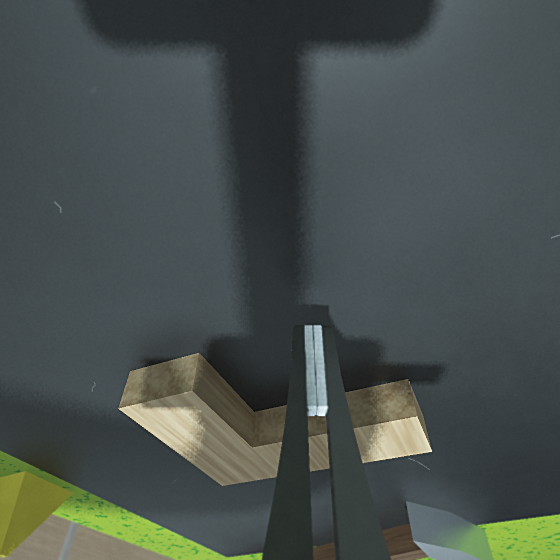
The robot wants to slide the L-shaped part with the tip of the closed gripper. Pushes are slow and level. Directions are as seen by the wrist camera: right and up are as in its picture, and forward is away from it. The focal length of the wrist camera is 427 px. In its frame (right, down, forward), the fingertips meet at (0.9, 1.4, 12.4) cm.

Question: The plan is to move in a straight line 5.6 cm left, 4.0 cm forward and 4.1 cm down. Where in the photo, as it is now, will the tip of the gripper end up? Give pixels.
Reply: (159, 423)

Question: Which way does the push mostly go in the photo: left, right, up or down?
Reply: left

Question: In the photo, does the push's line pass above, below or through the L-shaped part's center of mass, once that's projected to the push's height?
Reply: Above it

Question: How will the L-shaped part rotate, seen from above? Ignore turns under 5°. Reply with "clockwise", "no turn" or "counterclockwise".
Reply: counterclockwise
